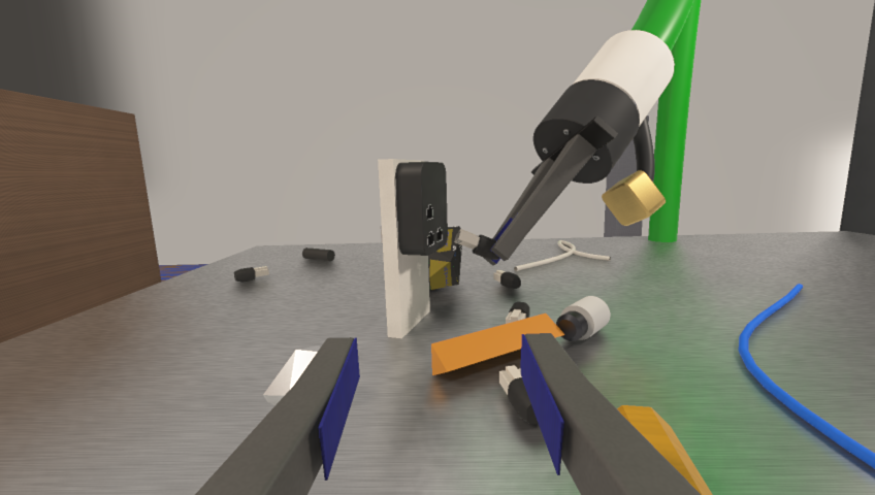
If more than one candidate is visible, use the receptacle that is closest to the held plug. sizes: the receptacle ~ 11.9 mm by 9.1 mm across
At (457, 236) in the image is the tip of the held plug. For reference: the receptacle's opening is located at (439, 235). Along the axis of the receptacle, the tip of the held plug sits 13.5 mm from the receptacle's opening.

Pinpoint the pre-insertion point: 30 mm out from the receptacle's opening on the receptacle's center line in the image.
(479, 236)
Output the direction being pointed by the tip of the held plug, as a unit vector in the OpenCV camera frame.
[-0.92, -0.35, -0.15]
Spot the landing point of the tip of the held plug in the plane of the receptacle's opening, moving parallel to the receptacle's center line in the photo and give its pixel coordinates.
(439, 235)
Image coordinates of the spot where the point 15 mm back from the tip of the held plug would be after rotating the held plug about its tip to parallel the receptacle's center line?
(477, 236)
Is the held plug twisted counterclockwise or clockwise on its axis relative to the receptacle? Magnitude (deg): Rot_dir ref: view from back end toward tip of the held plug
Hard to tell from this view: somewhere between 36 degrees clockwise and 5 degrees clockwise. I'd look again from closer, or from another side.
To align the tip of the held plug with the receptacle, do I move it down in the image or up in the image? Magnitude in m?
0.000 m
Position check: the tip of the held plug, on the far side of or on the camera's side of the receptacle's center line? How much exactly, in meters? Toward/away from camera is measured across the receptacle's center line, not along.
Can't tell exactly from this view: somewhere between 0.008 m to the camera's side and 0.002 m to the far side. A closer look or another angle would help.
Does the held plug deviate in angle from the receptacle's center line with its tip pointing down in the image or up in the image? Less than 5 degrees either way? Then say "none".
up
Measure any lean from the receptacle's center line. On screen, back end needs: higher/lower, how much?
Higher, 20°
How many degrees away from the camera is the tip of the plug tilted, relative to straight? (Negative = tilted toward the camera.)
-27°
